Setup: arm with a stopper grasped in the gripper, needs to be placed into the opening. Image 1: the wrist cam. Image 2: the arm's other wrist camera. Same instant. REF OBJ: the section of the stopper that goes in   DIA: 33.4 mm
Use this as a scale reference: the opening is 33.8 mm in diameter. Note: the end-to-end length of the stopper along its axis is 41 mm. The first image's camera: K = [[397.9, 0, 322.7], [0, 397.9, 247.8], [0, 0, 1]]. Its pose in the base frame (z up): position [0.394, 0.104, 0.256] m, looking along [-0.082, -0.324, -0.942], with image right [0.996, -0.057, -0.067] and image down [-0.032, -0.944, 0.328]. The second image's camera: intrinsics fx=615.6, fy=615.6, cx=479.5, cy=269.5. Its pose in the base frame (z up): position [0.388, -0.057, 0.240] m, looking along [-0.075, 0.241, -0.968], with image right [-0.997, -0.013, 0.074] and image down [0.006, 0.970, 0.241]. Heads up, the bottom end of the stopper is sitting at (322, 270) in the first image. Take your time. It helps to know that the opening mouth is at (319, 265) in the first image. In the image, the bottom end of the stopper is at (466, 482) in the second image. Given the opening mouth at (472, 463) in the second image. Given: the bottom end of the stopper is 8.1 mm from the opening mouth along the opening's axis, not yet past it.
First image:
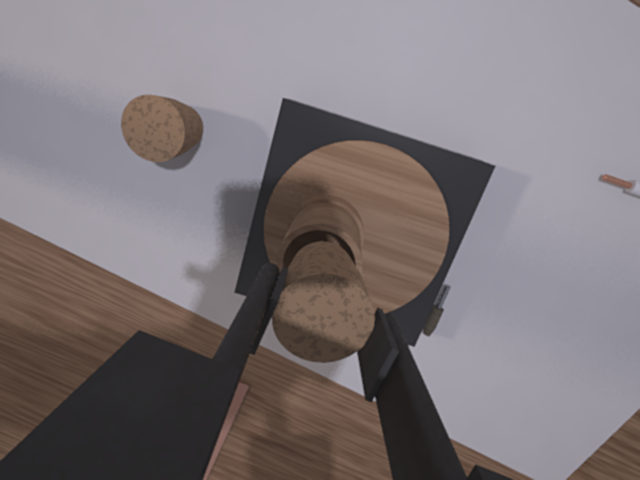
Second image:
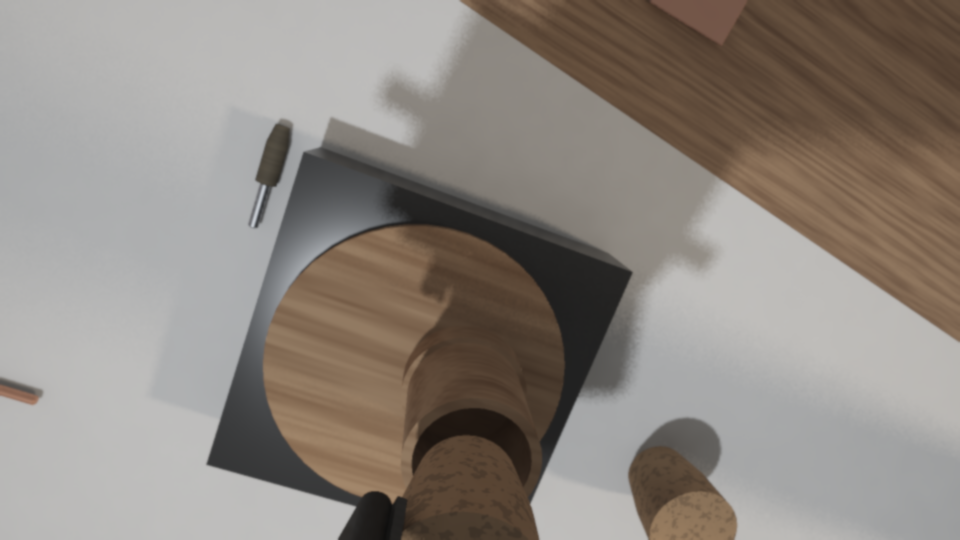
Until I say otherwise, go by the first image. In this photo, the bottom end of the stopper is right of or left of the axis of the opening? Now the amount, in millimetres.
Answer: 1.8 mm right

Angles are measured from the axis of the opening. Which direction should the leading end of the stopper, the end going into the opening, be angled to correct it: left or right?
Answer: right

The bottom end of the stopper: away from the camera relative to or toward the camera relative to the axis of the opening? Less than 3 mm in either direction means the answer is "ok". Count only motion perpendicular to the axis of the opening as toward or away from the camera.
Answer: ok

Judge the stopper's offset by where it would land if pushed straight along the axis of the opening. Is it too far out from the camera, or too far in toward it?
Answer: Too far in toward the camera, 1.2 mm.

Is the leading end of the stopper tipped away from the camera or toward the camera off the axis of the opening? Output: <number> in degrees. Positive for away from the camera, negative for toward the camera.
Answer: -1.6

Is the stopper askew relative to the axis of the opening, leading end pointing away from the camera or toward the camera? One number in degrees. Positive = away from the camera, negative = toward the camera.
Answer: -1.6

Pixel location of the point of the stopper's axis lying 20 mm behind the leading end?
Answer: (322, 291)

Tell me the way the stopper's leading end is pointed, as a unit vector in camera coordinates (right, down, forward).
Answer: [-0.01, -0.37, 0.93]

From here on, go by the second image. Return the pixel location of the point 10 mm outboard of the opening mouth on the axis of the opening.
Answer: (474, 483)

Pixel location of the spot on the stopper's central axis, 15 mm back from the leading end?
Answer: (465, 515)

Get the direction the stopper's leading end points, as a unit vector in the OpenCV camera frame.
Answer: [0.00, -0.19, 0.98]

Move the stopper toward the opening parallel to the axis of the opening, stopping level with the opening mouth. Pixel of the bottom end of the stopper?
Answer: (464, 465)

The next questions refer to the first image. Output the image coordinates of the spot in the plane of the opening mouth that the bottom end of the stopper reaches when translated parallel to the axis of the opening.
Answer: (323, 263)
